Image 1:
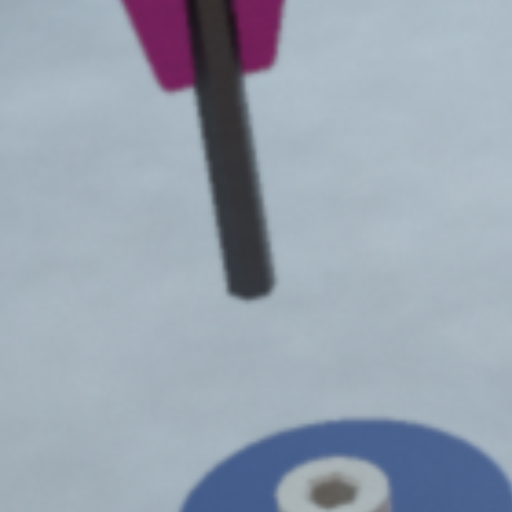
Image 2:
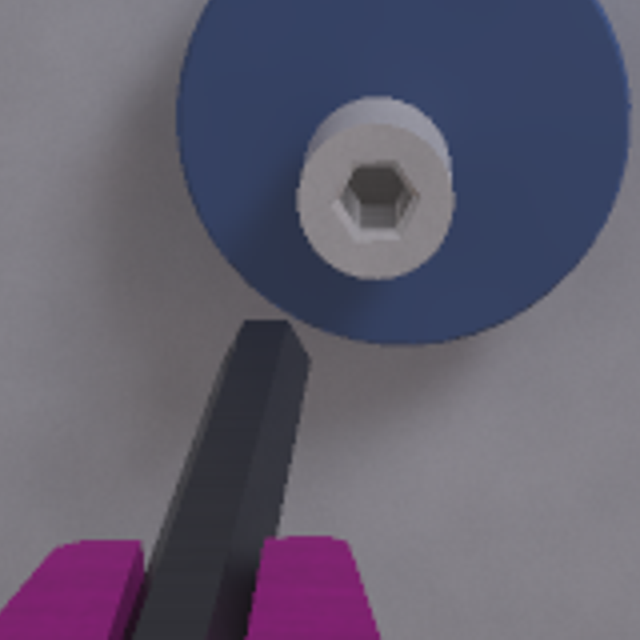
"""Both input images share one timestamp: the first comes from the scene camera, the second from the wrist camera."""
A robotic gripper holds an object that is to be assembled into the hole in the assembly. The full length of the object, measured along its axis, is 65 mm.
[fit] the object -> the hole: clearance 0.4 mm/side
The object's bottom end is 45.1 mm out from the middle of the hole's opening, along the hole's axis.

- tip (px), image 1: [252, 291]
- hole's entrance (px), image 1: [332, 490]
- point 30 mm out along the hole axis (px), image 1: [315, 353]
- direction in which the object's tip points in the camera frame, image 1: [0.08, 0.83, 0.55]
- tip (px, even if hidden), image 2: [267, 359]
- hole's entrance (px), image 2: [375, 200]
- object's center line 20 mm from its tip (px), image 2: [241, 449]
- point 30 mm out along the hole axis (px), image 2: [369, 301]
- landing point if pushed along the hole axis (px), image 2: [302, 193]
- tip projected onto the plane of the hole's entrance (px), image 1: [280, 500]

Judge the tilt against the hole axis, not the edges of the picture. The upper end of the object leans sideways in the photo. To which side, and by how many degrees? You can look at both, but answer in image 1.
Left, 2°

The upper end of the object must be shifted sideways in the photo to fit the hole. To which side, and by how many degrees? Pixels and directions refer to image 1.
Right, 2°

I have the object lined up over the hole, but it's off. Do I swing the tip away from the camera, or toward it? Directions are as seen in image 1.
Away from the camera.

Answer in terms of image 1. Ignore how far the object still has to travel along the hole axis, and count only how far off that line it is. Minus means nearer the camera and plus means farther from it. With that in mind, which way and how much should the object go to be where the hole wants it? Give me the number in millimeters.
+1.2 mm

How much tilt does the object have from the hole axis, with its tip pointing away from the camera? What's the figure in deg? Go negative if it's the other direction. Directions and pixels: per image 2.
5

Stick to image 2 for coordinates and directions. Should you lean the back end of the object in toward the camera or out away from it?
away

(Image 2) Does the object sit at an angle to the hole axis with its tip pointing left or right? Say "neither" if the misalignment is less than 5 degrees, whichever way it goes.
neither

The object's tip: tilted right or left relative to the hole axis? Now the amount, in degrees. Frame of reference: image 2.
1 degree right
